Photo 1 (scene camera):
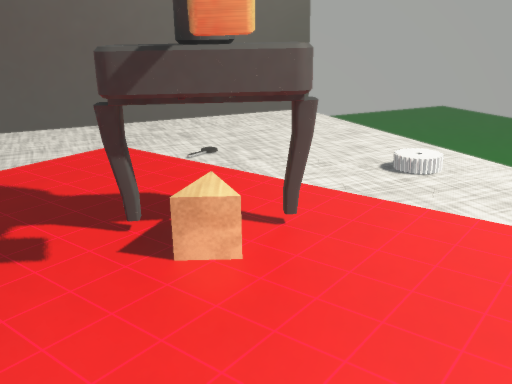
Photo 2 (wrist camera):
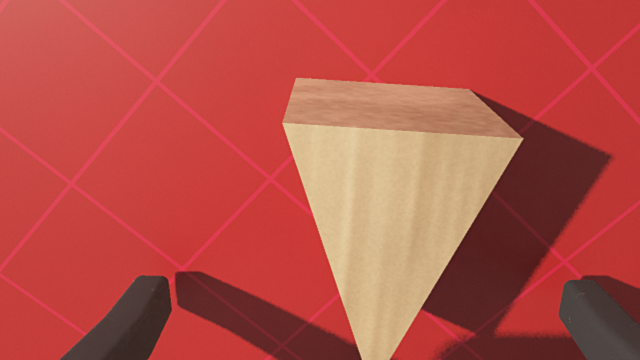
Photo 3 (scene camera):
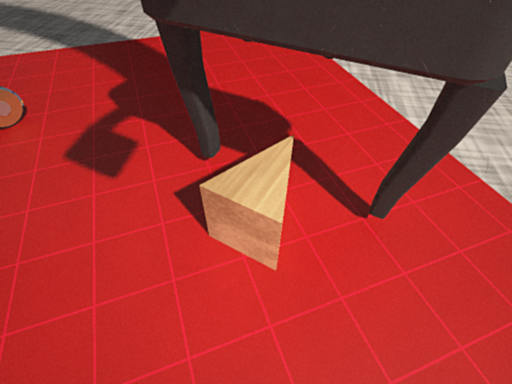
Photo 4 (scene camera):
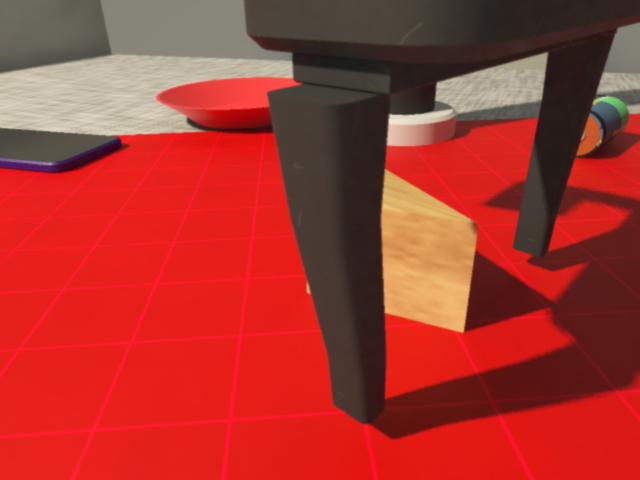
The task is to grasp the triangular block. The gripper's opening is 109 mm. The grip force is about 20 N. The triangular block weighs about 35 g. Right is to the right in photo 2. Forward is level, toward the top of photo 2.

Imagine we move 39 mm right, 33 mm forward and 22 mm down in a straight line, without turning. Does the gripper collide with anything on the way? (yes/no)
yes
